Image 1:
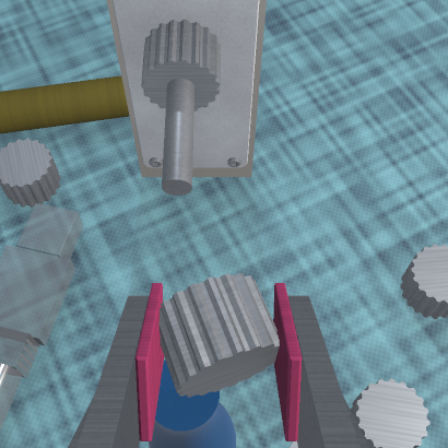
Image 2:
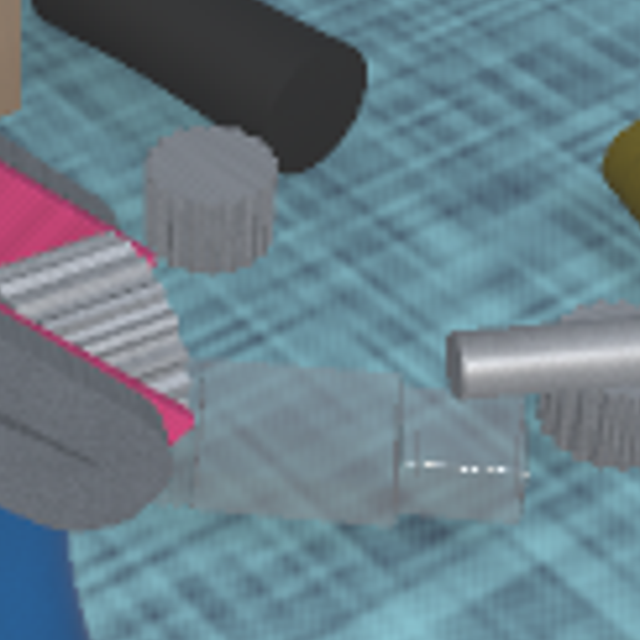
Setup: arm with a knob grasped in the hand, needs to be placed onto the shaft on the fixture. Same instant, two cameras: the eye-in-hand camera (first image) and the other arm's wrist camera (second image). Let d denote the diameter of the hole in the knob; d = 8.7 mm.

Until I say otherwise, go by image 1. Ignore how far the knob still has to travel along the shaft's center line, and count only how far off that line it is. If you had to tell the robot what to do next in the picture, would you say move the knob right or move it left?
I'd say move it left.
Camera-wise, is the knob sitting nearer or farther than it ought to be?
nearer
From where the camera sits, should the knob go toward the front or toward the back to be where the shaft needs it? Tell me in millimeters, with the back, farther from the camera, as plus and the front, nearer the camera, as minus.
+18 mm
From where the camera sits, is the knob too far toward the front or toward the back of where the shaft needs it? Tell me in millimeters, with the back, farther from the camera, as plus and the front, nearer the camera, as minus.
-18 mm
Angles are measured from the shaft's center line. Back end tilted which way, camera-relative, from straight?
Toward the camera.
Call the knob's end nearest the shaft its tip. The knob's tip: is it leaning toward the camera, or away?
away
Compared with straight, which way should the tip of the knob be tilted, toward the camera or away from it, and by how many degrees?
Toward the camera, 2°
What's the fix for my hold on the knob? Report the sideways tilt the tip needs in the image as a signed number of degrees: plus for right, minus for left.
21°
